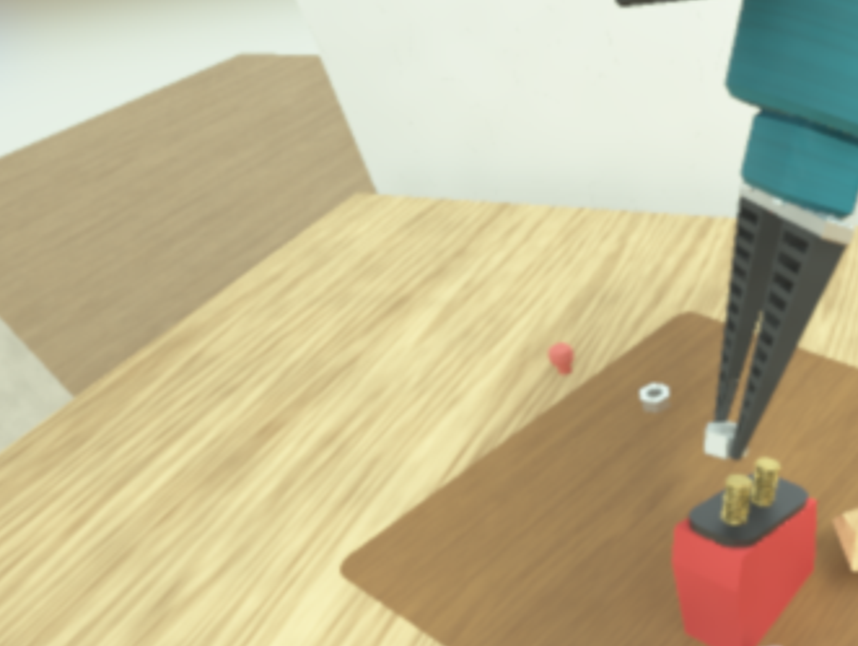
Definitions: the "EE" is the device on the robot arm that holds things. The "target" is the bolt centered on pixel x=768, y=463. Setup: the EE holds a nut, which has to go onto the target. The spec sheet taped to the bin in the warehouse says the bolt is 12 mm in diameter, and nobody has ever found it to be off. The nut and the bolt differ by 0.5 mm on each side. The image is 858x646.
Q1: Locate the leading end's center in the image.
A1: [726, 450]
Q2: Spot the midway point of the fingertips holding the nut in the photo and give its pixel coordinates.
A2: [725, 445]
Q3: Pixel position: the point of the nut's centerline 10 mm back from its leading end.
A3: [728, 429]
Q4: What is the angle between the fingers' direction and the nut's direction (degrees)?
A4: 10
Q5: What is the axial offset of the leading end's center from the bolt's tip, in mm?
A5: 7.3
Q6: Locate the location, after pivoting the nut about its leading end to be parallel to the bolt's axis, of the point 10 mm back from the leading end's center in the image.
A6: [729, 430]
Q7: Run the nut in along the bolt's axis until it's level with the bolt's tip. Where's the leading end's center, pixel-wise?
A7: [724, 464]
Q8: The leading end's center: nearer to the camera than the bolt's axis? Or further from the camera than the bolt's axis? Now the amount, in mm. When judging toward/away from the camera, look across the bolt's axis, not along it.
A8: Can't tell exactly from this view: probably between 17.0 mm nearer and 4.0 mm nearer. A closer look or another angle would help.
